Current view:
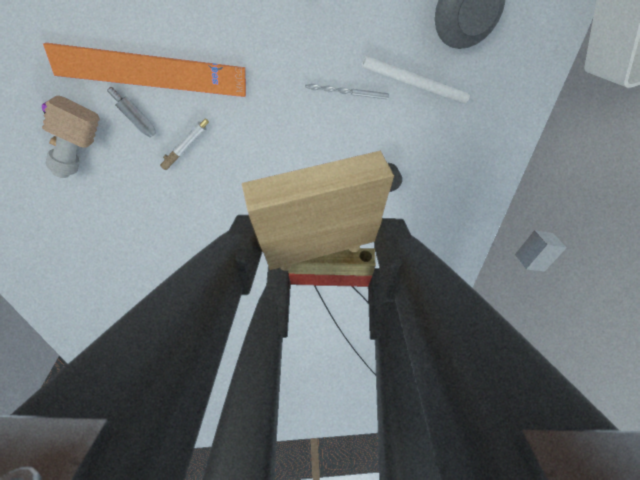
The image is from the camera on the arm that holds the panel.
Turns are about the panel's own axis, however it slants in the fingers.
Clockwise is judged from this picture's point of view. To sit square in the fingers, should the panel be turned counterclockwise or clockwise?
clockwise
